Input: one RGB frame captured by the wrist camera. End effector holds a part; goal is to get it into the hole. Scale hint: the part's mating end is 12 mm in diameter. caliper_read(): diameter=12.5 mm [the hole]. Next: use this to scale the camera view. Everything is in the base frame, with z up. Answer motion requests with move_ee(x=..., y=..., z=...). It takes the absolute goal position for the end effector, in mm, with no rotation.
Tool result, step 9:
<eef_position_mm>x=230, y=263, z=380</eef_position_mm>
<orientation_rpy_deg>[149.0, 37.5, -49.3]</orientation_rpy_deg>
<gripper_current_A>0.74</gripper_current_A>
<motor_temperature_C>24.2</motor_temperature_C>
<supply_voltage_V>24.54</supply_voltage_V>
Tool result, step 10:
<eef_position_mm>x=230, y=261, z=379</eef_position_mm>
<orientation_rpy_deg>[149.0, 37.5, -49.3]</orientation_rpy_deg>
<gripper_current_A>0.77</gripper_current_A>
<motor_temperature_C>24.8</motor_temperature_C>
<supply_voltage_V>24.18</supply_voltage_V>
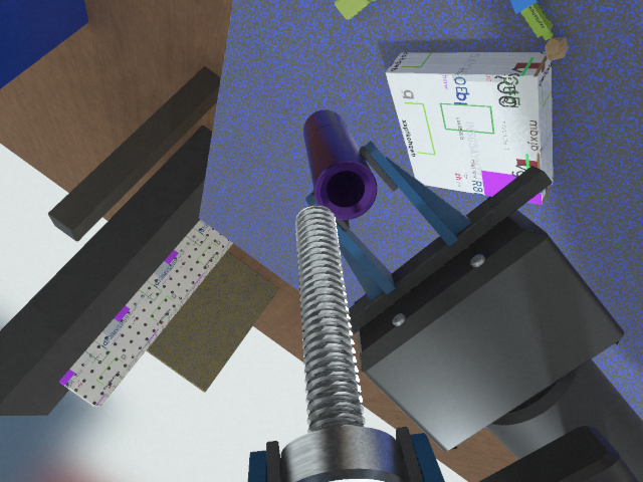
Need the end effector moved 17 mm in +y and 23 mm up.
move_ee(x=230, y=278, z=402)
